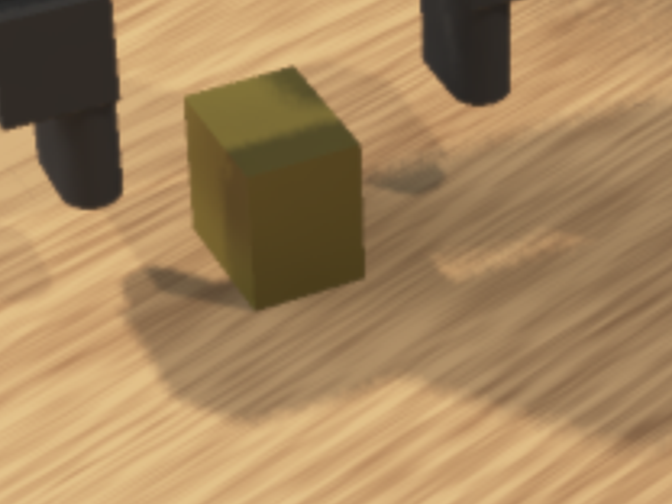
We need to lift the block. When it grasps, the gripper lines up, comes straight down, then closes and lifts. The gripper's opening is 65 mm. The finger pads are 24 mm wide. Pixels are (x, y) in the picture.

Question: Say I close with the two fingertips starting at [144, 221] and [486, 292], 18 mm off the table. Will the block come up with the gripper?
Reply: No
